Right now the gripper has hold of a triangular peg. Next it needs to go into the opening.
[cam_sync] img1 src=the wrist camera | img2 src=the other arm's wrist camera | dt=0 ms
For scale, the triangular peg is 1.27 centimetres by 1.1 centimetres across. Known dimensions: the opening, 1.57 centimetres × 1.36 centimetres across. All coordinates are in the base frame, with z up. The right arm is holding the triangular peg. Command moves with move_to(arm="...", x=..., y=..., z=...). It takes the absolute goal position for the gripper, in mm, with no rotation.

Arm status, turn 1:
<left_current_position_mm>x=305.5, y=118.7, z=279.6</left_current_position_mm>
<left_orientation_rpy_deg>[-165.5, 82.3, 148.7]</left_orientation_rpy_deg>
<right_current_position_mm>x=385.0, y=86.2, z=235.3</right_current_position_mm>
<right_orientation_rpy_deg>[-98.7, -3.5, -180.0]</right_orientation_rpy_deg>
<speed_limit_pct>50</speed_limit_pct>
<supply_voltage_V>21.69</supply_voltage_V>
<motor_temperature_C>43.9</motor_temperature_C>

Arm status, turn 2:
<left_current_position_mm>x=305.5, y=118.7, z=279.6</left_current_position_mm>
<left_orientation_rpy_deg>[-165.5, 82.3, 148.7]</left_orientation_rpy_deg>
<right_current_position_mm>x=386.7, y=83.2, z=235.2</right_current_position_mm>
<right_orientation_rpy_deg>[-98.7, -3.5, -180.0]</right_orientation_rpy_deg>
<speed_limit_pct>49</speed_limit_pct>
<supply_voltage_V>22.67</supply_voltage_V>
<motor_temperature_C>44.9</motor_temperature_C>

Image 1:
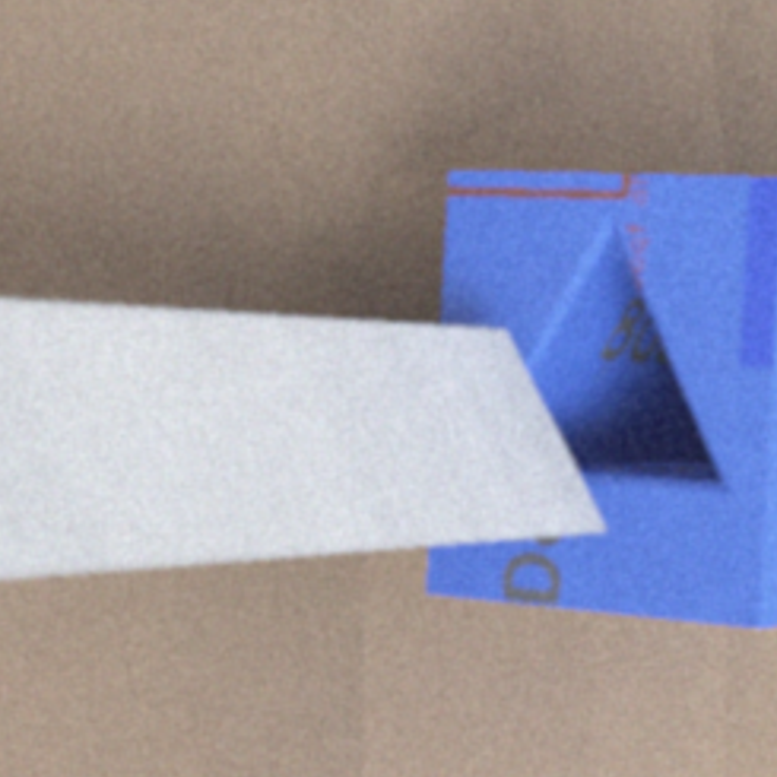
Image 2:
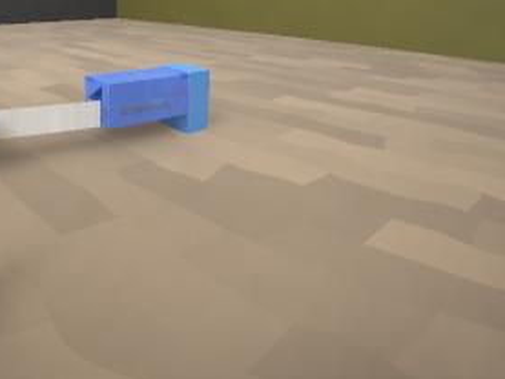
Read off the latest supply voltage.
22.67 V
